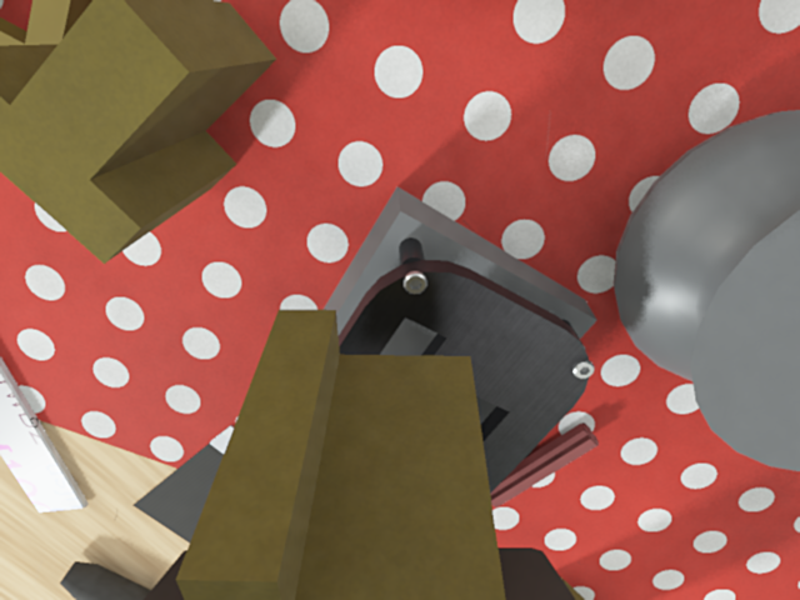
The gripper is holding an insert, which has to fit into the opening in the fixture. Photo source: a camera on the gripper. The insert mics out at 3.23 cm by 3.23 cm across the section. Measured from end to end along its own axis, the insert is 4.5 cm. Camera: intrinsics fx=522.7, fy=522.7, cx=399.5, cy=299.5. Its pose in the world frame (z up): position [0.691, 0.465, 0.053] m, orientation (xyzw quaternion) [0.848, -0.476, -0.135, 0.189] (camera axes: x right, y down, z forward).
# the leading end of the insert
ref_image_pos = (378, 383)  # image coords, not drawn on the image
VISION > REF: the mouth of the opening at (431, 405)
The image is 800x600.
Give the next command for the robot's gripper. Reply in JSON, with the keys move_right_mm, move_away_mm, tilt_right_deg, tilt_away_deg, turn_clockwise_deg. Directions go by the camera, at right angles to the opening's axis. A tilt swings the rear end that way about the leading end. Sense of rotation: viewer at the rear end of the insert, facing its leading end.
{"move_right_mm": 9.9, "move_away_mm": 16.0, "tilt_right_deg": 4, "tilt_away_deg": -3, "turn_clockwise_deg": 31}

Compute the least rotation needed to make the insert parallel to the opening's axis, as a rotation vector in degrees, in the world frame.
[1, 5, 1]

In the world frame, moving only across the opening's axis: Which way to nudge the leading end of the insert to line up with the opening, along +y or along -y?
-y

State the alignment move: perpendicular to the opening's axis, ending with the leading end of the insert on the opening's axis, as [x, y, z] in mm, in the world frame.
[-7.5, -17.2, -1.8]

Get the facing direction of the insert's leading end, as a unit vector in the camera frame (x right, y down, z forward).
[0.02, -0.55, 0.84]

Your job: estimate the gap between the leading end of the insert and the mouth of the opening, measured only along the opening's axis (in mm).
11.1 mm

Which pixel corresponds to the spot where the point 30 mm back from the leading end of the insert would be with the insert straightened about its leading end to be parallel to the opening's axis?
(379, 527)

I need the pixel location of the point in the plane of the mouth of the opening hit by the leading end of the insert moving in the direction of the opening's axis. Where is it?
(378, 348)
